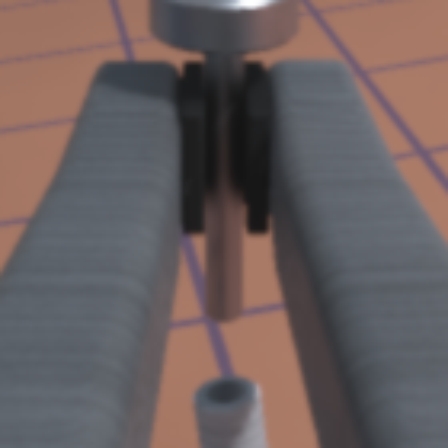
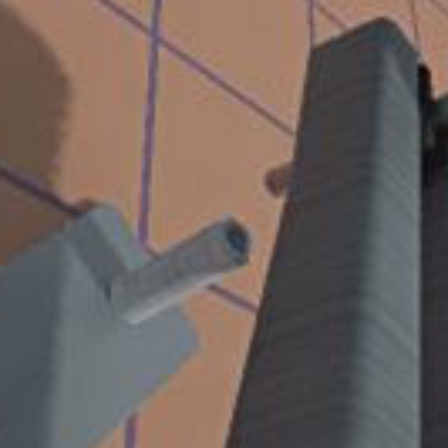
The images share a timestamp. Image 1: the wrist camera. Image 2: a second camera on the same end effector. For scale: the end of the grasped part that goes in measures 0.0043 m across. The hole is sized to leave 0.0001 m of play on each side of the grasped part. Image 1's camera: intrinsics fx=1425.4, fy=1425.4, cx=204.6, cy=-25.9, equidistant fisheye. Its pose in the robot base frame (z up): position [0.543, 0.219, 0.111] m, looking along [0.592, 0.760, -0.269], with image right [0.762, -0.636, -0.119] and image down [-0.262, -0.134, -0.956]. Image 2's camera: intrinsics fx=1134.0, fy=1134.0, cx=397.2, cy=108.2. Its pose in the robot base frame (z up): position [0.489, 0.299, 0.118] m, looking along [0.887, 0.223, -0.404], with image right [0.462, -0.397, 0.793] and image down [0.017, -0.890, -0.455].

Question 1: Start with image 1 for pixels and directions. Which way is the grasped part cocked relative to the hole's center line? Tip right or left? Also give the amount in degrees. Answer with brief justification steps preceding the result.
Tip at [223, 317]
30 mm back along its center line: [224, 72]
If it were straight, that would be at [191, 73]
The difference has a component of 32.7 px right
At about 9.38 px/mm, that's 32.7 / 9.38 = 3.5 mm
Its back end leans asin(3.5 / 30) = 7° that way, so its tip points left
=> Left, 7°
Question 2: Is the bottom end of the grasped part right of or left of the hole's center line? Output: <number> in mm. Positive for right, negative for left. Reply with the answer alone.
0.9
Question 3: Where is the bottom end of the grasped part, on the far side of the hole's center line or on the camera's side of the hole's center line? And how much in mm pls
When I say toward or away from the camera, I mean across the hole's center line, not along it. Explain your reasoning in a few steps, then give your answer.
Image 1: tip at [223, 317], hole at [225, 391]
Image 2: tip at [270, 185], hole at [237, 239]
Let g be the gap along the axis, d the offset away from image 1's camera, and s the offset to the right in image 1
s ≈ 0.9 mm
In image 1 it looks 8.6 mm out along the axis: 0.84 g + 0.54 d = 8.6
In image 2 it looks -4.6 mm across the axis (down is positive): -0.66 d + 0.75 s = -4.6
Solving: g = 5.1 mm, d = 8.0 mm
=> Far side, 8.0 mm
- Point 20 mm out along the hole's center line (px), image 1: [204, 233]
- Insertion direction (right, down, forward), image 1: [0.12, 0.96, 0.27]
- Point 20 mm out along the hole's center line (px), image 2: [344, 179]
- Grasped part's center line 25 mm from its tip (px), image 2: [416, 123]
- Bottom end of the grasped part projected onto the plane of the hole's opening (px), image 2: [244, 200]
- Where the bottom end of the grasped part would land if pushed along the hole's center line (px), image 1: [228, 355]
